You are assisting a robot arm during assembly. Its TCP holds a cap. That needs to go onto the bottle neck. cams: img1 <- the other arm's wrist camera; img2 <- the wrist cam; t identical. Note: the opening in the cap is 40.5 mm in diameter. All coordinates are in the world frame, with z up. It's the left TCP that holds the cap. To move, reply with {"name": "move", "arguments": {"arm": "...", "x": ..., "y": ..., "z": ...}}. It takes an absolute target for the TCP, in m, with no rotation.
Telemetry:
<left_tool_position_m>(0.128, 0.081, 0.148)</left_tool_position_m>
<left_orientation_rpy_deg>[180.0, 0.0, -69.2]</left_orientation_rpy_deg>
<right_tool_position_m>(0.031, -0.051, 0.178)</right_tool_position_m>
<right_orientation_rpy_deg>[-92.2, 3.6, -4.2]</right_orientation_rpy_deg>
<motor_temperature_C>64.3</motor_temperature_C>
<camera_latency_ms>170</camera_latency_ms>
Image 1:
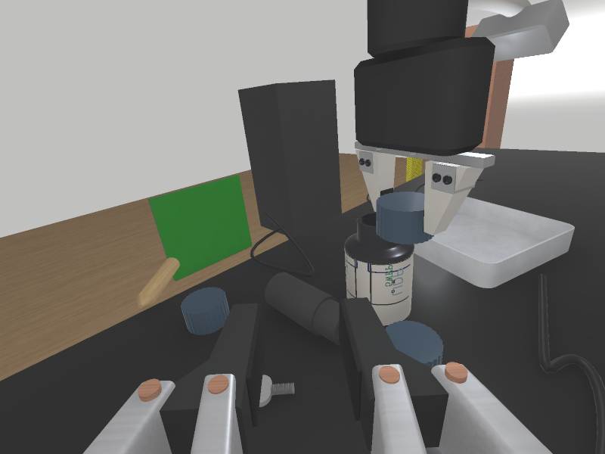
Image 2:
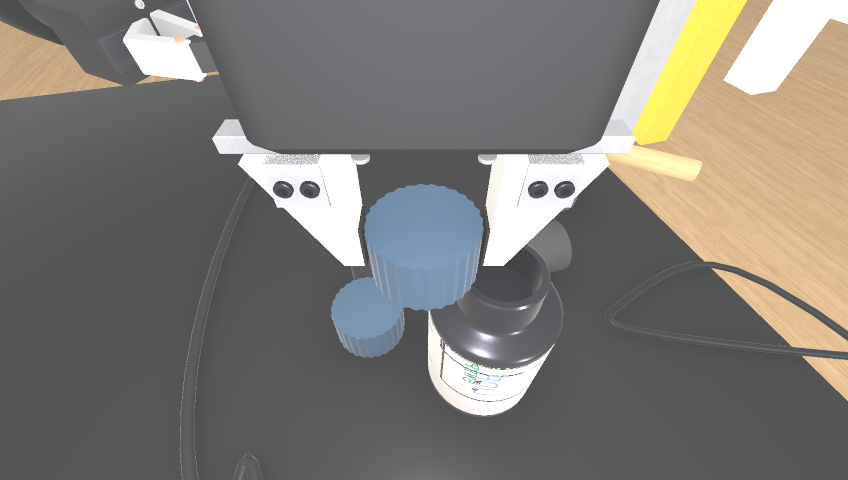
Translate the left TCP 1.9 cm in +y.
{"name": "move", "arguments": {"arm": "left", "x": 0.128, "y": 0.100, "z": 0.148}}
